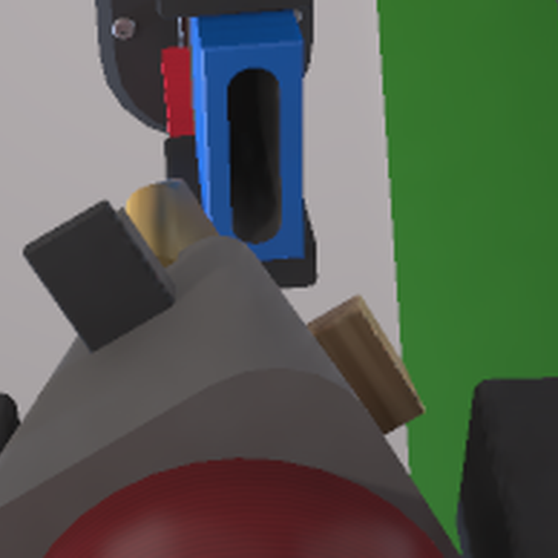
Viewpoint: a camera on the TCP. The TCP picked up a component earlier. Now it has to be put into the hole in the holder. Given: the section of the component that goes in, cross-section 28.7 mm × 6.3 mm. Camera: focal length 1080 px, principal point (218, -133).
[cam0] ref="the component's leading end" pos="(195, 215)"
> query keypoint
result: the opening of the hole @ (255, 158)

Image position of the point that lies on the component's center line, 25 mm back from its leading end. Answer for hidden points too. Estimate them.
(208, 330)
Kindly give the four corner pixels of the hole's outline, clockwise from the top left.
(226, 70), (279, 66), (282, 240), (232, 244)
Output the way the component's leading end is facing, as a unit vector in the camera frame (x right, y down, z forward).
[-0.08, -0.18, 0.98]
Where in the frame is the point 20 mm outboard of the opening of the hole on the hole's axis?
(273, 252)
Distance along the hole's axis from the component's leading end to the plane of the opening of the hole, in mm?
13.9 mm
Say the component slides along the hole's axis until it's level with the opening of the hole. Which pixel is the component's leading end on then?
(188, 153)
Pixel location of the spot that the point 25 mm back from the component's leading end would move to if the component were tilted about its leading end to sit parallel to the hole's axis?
(210, 363)
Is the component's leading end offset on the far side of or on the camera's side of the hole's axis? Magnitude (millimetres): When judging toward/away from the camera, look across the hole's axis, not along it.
2.6 mm to the camera's side
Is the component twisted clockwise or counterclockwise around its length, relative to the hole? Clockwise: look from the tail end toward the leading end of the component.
counterclockwise
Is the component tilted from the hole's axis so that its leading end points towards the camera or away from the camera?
away
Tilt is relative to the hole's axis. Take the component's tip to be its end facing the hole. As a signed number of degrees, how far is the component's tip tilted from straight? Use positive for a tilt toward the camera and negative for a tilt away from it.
-9.6°
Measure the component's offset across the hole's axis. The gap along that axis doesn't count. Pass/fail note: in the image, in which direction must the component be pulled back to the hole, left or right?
Right
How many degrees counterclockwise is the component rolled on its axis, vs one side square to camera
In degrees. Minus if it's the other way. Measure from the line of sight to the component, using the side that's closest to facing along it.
24.6
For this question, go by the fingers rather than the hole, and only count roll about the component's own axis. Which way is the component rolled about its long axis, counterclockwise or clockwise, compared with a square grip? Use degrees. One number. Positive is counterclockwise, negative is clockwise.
28.5
